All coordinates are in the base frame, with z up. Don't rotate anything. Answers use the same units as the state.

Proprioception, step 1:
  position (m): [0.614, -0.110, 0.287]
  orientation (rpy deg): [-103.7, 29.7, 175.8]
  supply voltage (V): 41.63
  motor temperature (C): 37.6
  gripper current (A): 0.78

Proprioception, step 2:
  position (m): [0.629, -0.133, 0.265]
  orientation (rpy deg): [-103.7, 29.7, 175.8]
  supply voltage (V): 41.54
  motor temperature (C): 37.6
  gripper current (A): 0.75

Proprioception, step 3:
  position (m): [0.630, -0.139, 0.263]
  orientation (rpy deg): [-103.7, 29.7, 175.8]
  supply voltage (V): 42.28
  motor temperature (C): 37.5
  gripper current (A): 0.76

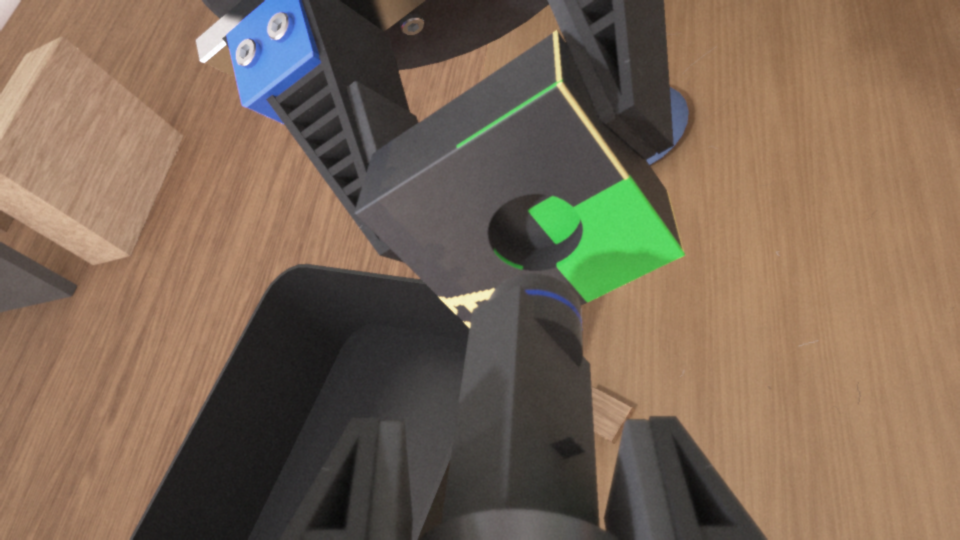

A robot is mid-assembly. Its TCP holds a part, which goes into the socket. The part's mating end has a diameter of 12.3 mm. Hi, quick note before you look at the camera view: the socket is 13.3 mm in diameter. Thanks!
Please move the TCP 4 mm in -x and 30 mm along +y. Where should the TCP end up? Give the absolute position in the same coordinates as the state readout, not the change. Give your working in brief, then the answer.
Now at [0.630, -0.139, 0.263]
Move by [-0.004, 0.030, 0.000]
x: 0.630 - 0.004 = 0.626
y: -0.139 + 0.030 = -0.109
z: 0.263 + 0.000 = 0.263
Final answer: [0.626, -0.109, 0.263]
